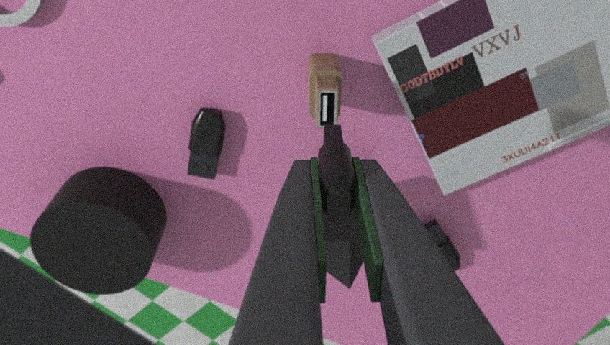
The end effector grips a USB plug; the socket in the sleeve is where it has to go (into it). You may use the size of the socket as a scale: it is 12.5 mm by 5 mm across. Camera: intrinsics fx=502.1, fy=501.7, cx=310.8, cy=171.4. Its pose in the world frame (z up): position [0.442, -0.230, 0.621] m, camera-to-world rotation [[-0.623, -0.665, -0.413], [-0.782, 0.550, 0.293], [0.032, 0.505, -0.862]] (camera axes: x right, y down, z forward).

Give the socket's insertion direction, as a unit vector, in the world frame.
[0.00, 0.00, -1.00]
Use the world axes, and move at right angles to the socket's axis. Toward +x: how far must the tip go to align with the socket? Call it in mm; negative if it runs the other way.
-7
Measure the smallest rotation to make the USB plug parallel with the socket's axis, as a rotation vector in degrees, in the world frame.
[0, -2, 0]
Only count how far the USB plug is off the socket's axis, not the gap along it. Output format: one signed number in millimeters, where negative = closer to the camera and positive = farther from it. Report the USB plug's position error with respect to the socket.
-7
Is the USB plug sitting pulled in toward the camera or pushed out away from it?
Pulled in toward the camera, 7 mm.
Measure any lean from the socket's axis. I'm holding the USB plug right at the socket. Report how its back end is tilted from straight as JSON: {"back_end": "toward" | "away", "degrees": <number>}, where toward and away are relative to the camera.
{"back_end": "toward", "degrees": 2.4}
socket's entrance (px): (327, 109)
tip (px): (331, 145)
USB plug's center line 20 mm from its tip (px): (335, 181)
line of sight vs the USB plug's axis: 25.3 degrees
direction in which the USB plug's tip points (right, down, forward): [-0.01, -0.47, 0.88]
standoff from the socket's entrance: 41 mm
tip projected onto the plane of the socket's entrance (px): (323, 89)
